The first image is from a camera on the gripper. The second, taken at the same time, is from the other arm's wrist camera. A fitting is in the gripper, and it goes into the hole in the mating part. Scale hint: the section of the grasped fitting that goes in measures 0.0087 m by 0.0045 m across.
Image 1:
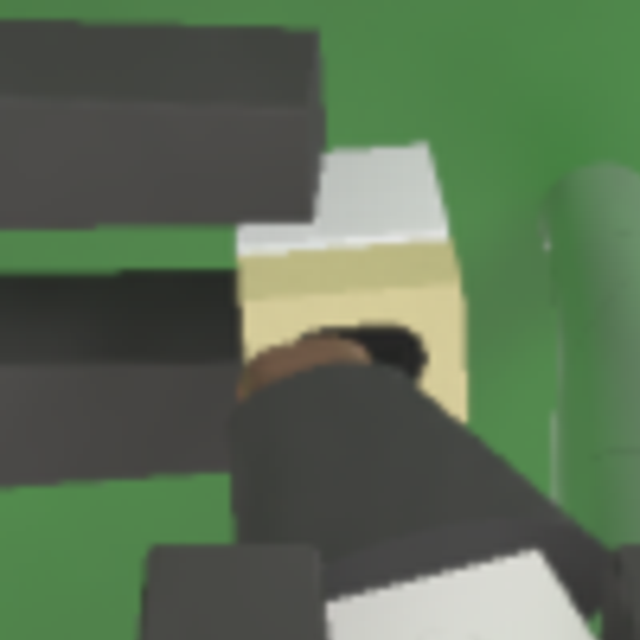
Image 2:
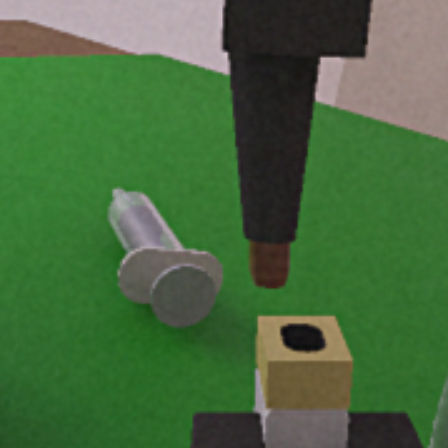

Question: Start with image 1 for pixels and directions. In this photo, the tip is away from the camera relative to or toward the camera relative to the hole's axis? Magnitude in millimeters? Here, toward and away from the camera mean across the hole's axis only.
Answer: 5.6 mm toward
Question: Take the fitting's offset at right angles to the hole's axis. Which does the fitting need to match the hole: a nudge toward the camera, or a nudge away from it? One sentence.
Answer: It needs a nudge away from the camera.
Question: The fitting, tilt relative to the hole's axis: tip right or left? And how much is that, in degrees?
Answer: 11° left
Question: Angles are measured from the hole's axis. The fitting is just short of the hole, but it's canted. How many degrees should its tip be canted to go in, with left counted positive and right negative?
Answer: -11°
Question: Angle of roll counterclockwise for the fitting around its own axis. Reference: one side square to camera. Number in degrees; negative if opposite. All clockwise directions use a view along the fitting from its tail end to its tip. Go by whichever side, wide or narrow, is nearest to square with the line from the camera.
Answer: -18
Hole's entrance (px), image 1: x=355, y=362
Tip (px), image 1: x=296, y=365
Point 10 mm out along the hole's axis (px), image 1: x=367, y=437
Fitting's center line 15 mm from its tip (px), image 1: x=360, y=485
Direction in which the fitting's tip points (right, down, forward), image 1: [-0.22, -0.37, 0.91]
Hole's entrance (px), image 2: x=302, y=337
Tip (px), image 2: x=268, y=283
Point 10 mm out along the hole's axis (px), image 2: x=306, y=267
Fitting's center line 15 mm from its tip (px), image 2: x=271, y=165
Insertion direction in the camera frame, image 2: [0.00, 0.94, 0.35]
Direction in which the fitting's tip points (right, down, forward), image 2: [-0.01, 0.99, 0.16]
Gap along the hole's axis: 9.3 mm
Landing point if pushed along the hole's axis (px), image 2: x=265, y=350
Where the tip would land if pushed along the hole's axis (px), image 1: x=288, y=297
